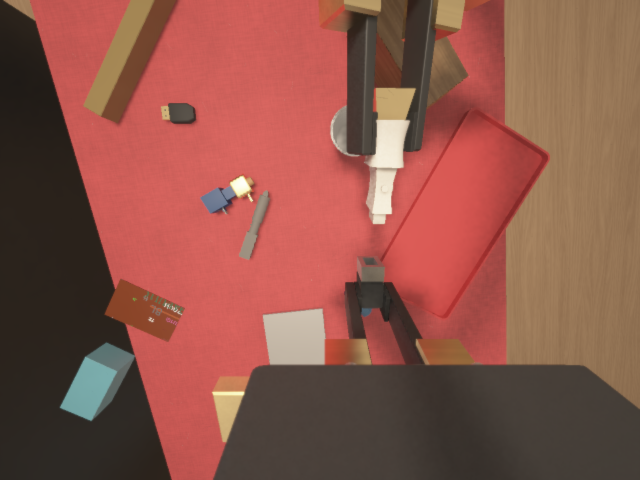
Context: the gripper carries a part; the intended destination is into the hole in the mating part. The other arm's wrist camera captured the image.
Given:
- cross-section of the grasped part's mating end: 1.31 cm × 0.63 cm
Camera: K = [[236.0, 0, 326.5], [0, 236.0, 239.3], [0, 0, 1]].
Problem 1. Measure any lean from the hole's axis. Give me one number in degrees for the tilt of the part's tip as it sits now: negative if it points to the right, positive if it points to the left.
+3°

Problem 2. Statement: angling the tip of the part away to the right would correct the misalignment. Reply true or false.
true

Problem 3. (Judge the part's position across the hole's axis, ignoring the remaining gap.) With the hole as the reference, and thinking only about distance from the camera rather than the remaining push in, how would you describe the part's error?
Further from the camera than the target

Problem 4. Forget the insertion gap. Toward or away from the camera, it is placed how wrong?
Too far away from the camera

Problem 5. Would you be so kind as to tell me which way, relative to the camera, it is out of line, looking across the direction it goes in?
Away from the camera

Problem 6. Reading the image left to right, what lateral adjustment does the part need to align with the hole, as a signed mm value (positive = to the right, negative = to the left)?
-2.4 mm

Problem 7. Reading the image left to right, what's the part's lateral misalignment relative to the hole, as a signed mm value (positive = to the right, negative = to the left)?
+2.4 mm

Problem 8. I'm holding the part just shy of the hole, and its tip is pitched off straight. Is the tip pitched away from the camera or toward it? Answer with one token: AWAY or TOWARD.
AWAY
